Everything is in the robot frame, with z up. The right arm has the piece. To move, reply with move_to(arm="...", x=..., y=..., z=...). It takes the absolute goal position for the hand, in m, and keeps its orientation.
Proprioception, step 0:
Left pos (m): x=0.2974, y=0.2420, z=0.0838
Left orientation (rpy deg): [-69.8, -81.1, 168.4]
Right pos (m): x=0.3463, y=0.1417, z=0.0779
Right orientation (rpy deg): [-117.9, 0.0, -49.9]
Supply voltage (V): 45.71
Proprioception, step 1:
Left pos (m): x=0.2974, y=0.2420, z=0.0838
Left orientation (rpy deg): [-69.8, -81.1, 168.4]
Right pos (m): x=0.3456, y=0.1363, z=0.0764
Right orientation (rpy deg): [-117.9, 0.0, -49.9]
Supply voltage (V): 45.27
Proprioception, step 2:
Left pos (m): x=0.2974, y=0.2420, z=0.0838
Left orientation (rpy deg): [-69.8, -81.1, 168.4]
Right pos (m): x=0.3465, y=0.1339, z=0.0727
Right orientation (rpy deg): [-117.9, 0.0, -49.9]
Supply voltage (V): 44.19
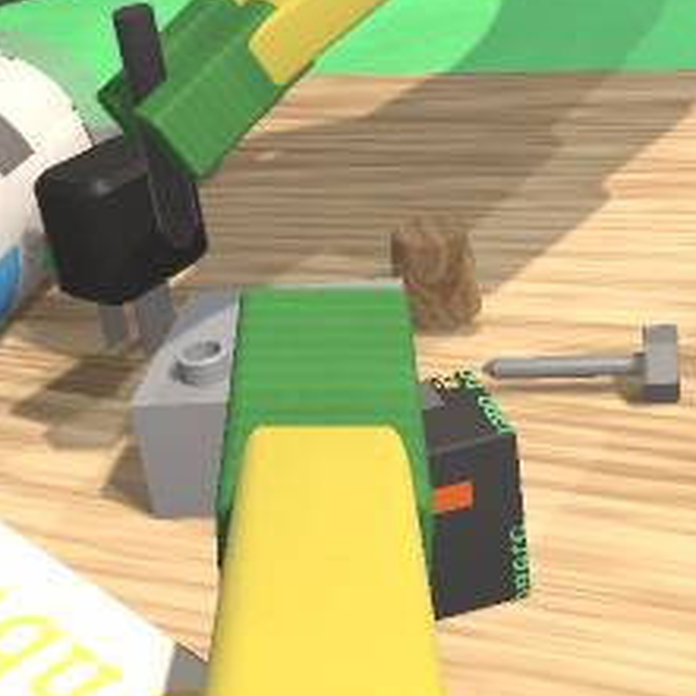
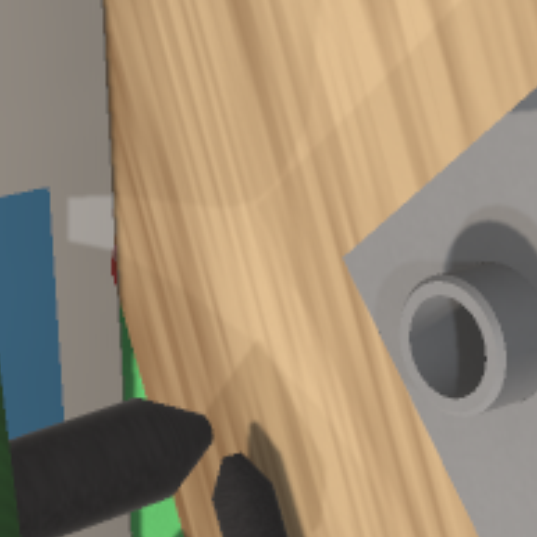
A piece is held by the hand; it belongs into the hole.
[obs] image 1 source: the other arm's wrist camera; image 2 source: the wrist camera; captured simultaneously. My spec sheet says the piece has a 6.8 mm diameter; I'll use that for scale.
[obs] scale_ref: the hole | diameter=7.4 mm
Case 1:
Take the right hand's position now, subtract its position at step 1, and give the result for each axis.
x=0.0009, y=-0.0024, z=-0.0037
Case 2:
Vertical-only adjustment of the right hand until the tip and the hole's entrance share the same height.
move_to(arm="right", x=0.3465, y=0.1339, z=0.0515)
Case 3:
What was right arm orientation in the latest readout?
[-117.9, 0.0, -49.9]
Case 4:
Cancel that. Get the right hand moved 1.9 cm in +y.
move_to(arm="right", x=0.3465, y=0.1529, z=0.0727)
